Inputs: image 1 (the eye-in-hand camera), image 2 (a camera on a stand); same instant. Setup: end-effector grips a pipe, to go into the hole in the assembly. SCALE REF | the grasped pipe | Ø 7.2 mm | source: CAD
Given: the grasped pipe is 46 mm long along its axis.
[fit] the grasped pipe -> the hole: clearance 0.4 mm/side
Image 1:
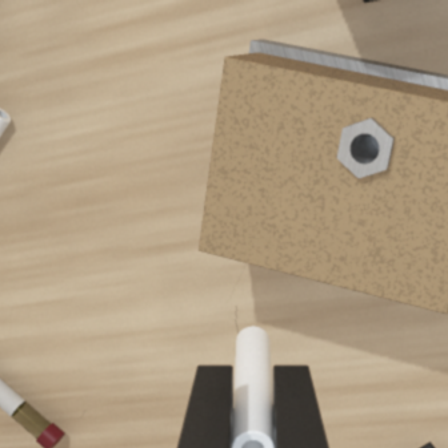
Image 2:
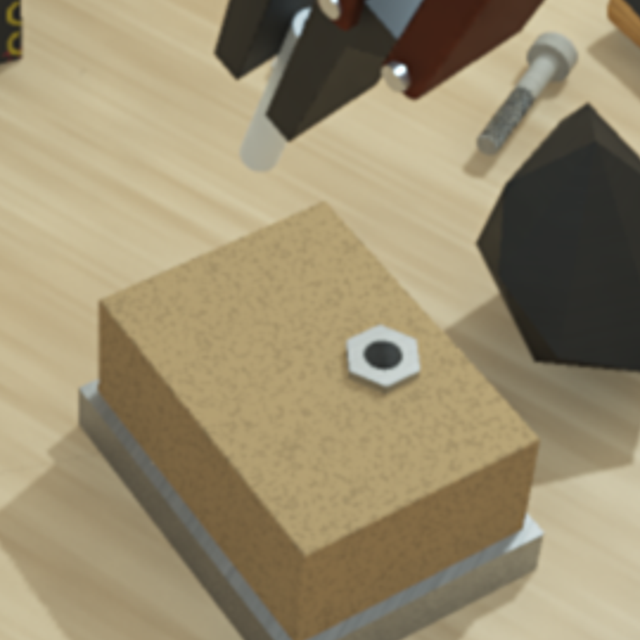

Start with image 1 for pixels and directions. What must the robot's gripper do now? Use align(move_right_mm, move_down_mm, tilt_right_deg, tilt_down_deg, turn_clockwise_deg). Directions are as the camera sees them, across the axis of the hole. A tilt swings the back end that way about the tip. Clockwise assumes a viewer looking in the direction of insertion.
align(6.7, -31.8, -19, -5, 0)
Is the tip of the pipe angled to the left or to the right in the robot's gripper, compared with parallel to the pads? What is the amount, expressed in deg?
0°
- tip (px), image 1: (253, 342)
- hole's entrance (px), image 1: (364, 148)
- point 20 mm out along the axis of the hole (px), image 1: (346, 159)
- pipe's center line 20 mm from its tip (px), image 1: (253, 383)
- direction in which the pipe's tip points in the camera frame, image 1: [0.00, -0.45, 0.89]
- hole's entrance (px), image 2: (383, 355)
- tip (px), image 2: (259, 154)
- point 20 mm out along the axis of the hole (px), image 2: (391, 287)
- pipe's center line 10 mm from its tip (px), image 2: (270, 128)
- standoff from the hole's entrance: 7.17 cm
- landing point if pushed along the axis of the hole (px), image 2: (242, 414)
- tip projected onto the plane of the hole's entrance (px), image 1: (336, 263)
